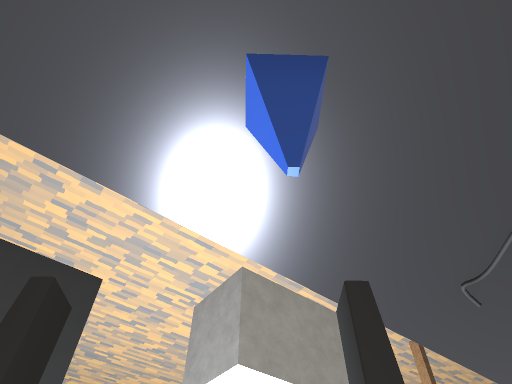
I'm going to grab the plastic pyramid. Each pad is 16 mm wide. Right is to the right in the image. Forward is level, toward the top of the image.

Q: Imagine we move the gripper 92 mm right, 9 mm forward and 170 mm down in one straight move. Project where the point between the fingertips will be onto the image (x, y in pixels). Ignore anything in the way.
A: [381, 52]

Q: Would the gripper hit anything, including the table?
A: No

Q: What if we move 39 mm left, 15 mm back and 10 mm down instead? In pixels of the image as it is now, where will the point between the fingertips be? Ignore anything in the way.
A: [94, 296]

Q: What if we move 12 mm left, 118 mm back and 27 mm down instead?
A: [205, 379]

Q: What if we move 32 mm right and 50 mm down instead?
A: [299, 185]
